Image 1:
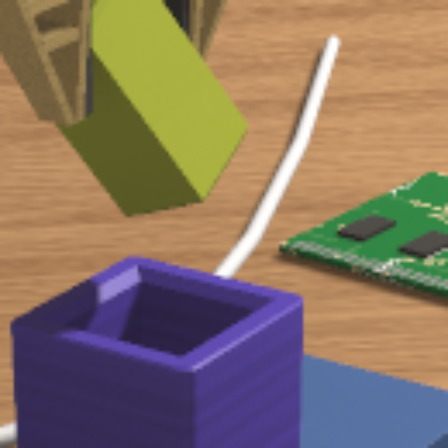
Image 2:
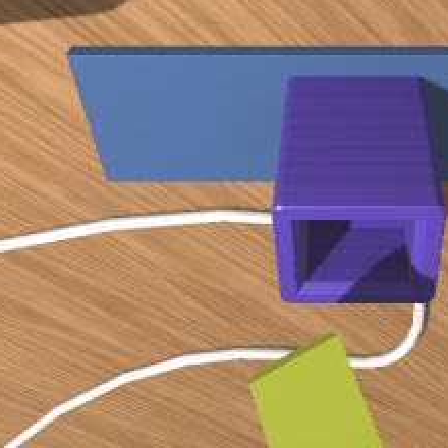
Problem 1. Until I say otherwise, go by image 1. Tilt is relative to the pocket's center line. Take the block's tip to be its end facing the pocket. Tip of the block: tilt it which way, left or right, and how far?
33° to the left
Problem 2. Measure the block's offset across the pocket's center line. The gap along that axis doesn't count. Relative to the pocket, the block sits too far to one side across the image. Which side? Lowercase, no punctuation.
right
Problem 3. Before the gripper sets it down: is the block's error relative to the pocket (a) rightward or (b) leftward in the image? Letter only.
a
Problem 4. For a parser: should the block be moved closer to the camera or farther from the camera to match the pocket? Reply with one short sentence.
It should be moved closer to the camera.
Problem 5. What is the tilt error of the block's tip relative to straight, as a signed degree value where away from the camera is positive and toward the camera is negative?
+10°
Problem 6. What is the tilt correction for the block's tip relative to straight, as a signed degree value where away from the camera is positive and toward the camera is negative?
-10°
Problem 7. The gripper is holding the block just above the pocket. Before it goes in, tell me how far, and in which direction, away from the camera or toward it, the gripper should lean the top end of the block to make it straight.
10 degrees, away from the camera
